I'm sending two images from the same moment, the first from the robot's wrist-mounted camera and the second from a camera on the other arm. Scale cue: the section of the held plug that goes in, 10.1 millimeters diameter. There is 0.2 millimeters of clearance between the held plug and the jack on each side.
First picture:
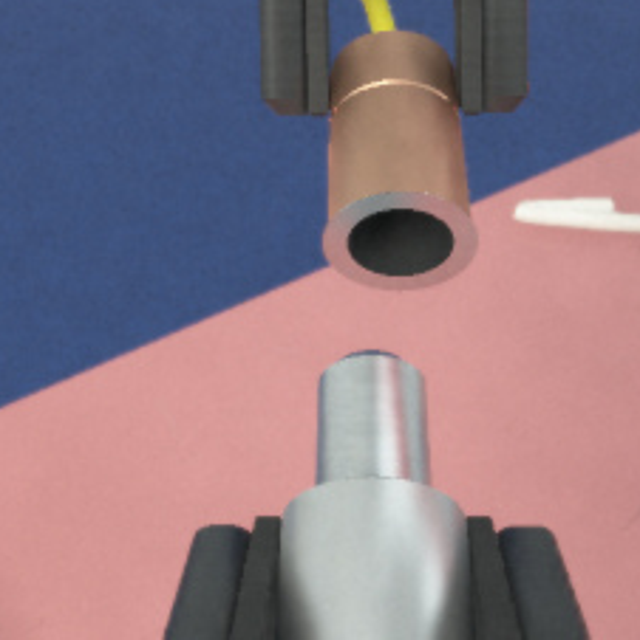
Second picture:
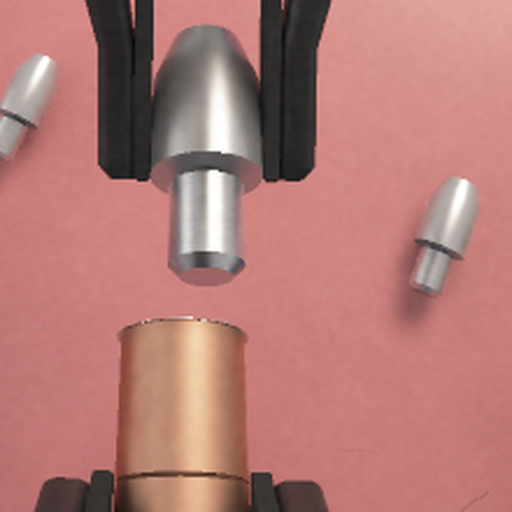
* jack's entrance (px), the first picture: [400, 243]
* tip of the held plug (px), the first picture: [371, 371]
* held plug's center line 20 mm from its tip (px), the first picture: [374, 601]
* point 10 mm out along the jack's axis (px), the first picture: [404, 333]
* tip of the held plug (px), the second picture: [206, 277]
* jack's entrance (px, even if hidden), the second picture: [182, 338]
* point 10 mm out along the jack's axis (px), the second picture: [183, 255]
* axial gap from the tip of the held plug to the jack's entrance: 10 mm
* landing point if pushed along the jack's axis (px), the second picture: [207, 354]
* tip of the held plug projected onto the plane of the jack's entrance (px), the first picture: [370, 284]
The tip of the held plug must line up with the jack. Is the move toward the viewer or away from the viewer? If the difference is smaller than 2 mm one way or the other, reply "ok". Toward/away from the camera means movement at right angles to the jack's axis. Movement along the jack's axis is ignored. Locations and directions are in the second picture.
toward
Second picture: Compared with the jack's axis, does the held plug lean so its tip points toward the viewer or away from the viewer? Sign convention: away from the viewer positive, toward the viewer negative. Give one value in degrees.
0
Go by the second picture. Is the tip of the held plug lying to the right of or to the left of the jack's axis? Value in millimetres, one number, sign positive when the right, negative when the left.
3
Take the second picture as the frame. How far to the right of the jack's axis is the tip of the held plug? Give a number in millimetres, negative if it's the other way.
3
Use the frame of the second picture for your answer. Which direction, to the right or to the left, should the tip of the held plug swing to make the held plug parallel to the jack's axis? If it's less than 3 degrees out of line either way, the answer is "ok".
ok
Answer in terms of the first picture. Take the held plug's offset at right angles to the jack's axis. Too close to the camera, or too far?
Too far.
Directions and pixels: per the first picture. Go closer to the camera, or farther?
Closer.
